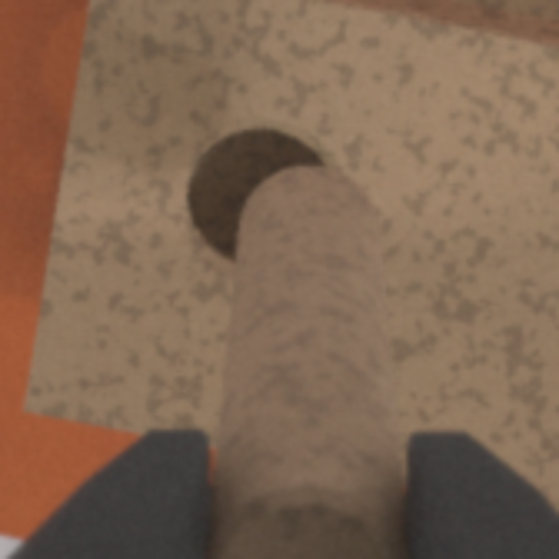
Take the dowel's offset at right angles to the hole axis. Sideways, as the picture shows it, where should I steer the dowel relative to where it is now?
Further left
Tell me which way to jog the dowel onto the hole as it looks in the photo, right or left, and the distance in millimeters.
Left, 3.9 millimeters
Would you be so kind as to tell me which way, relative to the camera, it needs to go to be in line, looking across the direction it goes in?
Away from the camera
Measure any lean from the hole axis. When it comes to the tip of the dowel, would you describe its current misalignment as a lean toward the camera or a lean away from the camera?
Away
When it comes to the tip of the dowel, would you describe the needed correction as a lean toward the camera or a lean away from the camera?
Toward
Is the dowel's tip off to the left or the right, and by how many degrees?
The left, 2°
